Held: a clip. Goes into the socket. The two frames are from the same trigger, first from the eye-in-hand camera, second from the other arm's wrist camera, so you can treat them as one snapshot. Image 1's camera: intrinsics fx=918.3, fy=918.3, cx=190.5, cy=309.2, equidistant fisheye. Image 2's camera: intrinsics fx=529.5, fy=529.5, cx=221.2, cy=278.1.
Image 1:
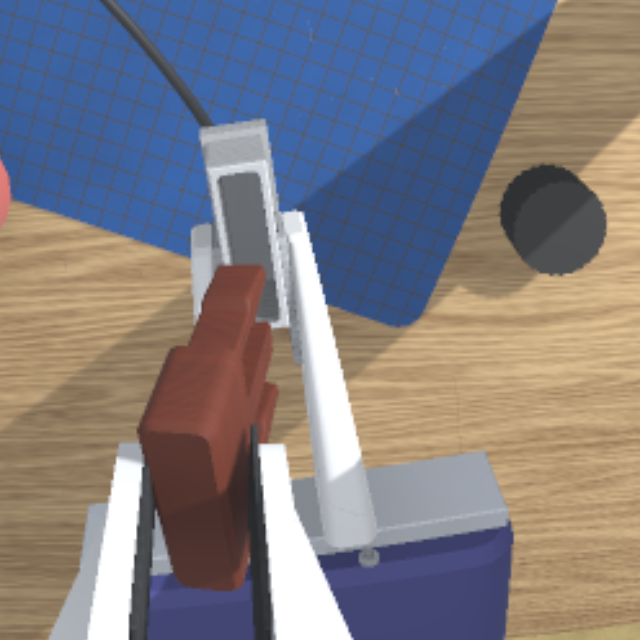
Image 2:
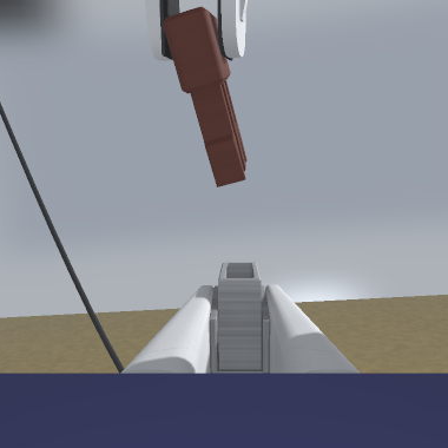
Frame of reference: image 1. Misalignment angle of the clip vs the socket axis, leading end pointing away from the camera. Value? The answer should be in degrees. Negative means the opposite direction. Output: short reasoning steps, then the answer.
Leading end at [249, 333]
30 mm back along its center line: [208, 468]
If it were straight, that would be at [255, 426]
The difference has a component of 45.1 px farther from the camera
At about 6.31 px/mm, that's 45.1 / 6.31 = 7.1 mm
Its back end leans asin(7.1 / 30) = 14° that way, so its leading end points closer to the camera
Final answer: -14
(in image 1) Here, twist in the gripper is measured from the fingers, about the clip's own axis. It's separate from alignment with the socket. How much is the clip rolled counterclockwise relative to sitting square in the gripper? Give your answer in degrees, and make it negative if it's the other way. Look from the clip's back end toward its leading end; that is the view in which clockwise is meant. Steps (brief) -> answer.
Across its leading end, its midline runs from [227, 332] to [272, 334]
Square in the fingers, that would run from [227, 330] to [272, 336]
So it's rolled about 8° counterclockwise
Final answer: +8
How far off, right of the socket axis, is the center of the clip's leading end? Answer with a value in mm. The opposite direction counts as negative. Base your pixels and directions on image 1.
-1.2
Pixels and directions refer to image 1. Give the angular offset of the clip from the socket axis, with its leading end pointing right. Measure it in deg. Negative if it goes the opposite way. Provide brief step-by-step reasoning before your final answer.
Leading end at [249, 333]
30 mm back along its center line: [208, 468]
If it were straight, that would be at [255, 426]
The difference has a component of 52.0 px left
At about 7.4 px/mm, that's 52.0 / 7.4 = 7.0 mm
Its back end leans asin(7.0 / 30) = 13° that way, so its leading end points right
Final answer: +13
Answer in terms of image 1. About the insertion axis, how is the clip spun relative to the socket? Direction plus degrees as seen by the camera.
CW 3°
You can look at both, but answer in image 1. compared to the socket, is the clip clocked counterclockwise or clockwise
clockwise
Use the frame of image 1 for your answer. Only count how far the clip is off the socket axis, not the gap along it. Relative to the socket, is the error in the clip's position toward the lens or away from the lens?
Away from the lens
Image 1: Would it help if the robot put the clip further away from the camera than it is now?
No
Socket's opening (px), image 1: [249, 251]
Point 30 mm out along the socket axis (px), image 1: [255, 313]
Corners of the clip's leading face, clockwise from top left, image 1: [217, 264], [264, 265], [278, 396], [236, 393]
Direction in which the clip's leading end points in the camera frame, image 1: [0.24, -0.60, 0.76]
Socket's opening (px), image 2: [239, 269]
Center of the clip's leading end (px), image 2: [233, 172]
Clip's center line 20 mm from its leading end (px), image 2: [212, 97]
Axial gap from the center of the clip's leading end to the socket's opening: 27.2 mm
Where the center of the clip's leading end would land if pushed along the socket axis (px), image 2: [234, 272]
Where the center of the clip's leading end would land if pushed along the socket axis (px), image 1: [245, 274]
